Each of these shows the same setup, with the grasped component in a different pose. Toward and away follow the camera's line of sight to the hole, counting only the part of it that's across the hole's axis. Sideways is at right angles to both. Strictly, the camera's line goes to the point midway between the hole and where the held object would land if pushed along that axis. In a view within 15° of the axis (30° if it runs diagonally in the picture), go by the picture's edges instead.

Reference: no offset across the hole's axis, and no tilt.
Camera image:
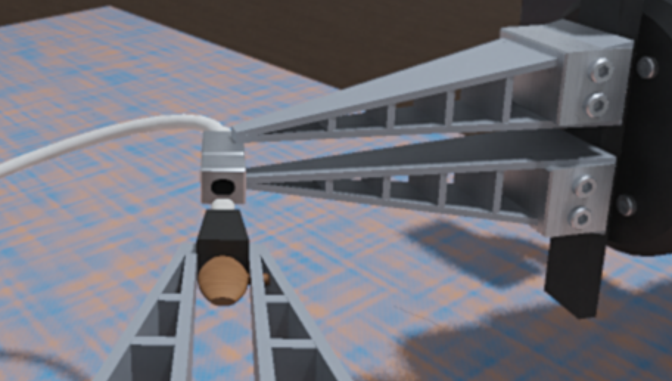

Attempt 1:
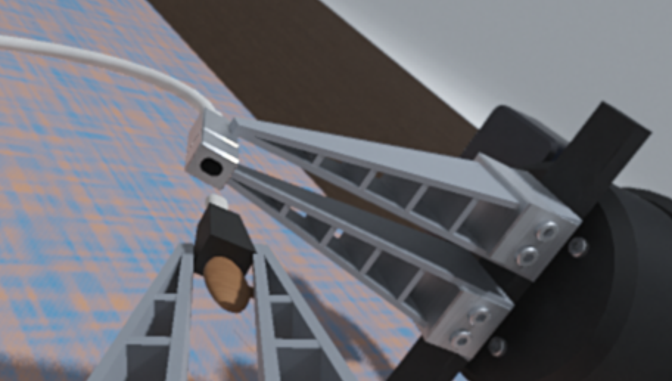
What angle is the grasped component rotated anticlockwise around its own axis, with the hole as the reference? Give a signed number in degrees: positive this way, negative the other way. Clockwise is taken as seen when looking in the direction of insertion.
4
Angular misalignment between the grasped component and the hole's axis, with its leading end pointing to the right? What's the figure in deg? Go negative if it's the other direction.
-4
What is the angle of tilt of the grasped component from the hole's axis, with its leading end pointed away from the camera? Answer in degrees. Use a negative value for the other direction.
-3
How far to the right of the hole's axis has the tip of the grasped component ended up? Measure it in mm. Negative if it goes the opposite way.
1
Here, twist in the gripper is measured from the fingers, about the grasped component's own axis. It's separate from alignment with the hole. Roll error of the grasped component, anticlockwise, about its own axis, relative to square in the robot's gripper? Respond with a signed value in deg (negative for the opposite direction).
-26
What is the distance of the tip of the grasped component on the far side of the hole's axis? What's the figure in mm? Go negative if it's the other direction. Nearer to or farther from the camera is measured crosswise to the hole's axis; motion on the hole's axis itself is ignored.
1

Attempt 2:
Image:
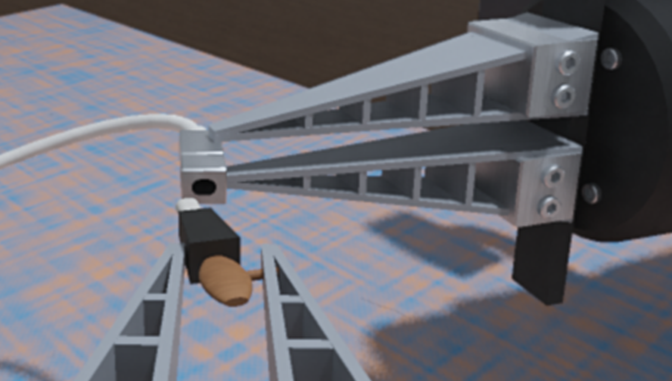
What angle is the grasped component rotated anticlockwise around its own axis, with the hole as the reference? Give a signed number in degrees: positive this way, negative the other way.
0
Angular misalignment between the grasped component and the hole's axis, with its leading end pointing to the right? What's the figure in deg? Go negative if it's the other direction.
-12
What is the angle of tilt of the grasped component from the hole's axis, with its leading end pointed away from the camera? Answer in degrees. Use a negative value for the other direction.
-2
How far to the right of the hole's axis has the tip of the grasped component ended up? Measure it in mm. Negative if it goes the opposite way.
-4
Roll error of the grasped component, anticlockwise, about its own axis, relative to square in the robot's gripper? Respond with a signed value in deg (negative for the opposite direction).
0
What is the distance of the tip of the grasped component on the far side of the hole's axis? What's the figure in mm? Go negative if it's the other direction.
0

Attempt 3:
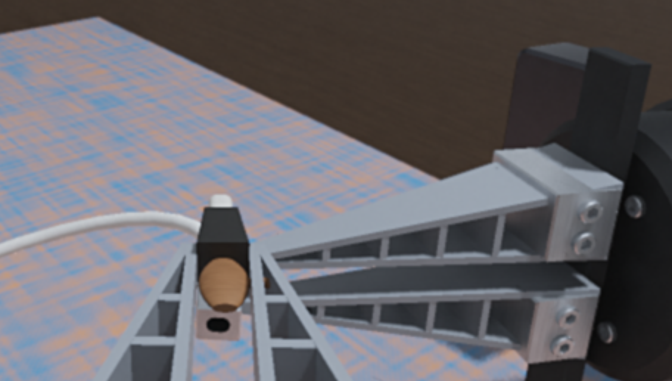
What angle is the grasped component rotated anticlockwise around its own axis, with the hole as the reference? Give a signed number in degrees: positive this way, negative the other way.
3
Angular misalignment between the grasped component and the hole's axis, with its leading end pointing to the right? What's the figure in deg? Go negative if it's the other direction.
-1
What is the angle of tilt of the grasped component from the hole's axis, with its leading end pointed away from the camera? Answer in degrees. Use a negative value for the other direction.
-2
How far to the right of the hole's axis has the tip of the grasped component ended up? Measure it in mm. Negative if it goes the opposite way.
1
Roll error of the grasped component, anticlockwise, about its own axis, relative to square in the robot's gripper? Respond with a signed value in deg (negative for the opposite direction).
0
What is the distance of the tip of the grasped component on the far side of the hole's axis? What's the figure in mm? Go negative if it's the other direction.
-29

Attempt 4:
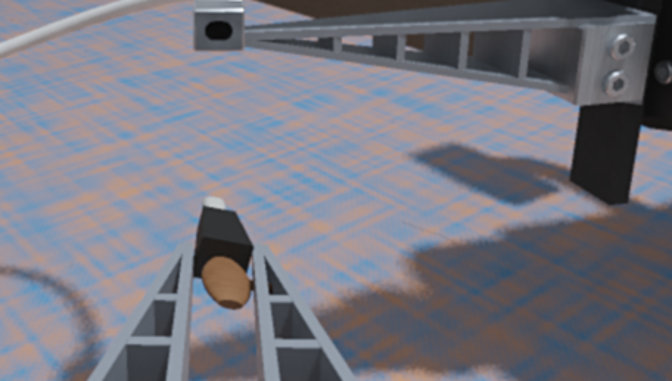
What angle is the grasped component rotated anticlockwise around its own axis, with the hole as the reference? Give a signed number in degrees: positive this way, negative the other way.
-13
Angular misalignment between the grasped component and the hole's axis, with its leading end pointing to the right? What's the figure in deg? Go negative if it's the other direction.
-5
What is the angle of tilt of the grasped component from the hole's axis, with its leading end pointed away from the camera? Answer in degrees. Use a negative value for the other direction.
0
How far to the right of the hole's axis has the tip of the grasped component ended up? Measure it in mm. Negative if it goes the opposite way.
0
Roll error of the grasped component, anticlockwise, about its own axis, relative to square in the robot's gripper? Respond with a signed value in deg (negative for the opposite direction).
-13
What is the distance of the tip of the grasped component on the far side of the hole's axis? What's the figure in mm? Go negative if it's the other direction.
34

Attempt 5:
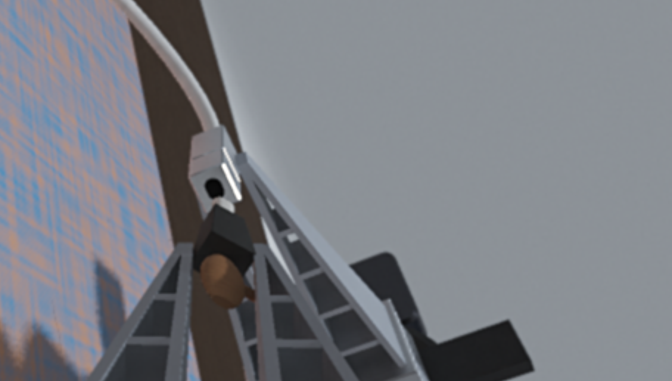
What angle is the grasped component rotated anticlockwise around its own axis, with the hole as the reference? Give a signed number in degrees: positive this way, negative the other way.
36
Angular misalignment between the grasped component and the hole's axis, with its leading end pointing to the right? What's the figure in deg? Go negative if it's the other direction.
0
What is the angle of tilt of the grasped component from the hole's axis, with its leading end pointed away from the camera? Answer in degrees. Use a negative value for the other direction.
0
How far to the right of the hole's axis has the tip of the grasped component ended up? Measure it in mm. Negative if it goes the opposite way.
2
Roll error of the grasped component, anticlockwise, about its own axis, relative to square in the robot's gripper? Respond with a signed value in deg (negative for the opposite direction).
-30
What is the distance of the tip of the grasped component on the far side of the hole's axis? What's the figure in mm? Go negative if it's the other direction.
-1

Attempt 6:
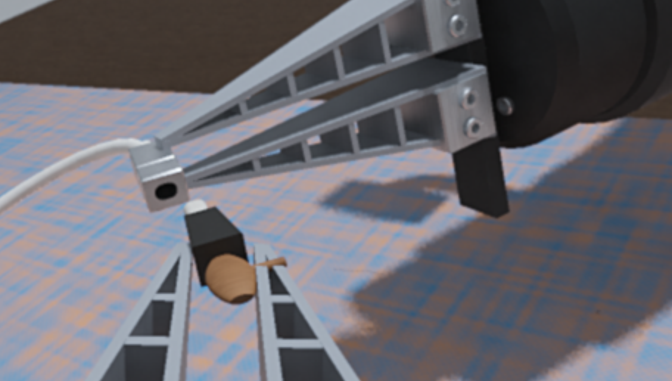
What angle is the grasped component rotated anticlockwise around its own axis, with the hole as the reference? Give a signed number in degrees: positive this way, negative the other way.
-1
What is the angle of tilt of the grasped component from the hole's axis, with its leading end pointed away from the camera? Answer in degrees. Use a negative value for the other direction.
-3
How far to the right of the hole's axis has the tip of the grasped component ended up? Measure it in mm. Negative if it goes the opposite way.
4
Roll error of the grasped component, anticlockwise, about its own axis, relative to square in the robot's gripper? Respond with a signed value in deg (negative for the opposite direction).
11
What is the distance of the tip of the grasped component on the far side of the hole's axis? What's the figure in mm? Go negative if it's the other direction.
-1

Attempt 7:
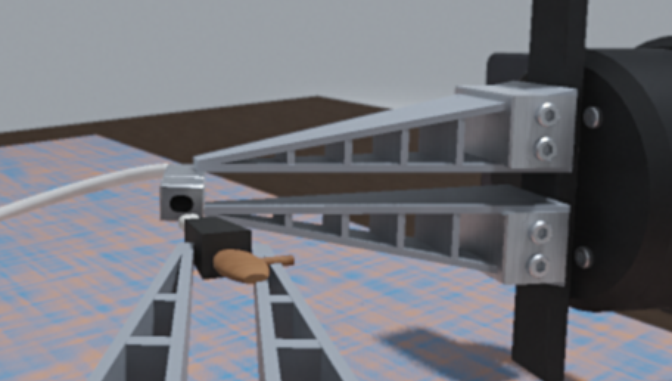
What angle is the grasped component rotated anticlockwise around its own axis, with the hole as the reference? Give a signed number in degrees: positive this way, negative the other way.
1
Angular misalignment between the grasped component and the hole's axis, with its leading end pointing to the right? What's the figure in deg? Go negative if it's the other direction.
-20
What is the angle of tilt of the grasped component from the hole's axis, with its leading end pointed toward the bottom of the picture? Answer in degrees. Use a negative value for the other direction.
-1
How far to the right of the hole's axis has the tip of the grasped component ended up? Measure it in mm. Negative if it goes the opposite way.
2
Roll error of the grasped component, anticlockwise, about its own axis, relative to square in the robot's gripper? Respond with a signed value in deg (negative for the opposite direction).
0
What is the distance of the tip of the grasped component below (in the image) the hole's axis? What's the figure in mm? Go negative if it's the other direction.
1
